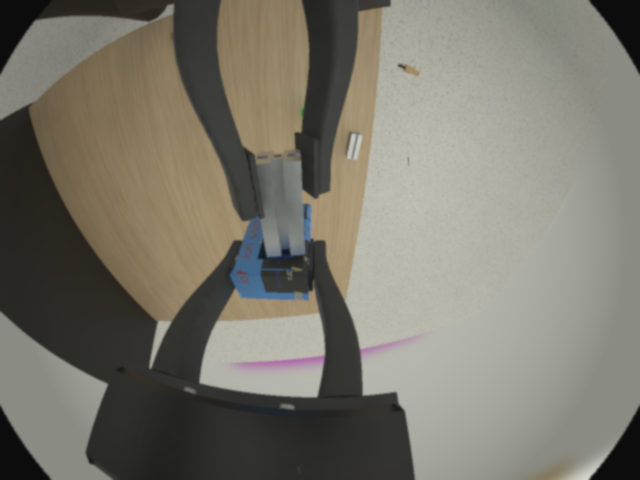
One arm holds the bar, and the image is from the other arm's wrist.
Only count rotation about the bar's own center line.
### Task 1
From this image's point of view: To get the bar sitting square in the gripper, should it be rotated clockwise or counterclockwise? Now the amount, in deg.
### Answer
Counterclockwise, 28°
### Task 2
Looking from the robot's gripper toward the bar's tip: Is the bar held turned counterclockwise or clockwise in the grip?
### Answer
Clockwise
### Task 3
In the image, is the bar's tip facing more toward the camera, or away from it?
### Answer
Away
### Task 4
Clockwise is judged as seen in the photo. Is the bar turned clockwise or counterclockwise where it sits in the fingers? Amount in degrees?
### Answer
Clockwise, 28°
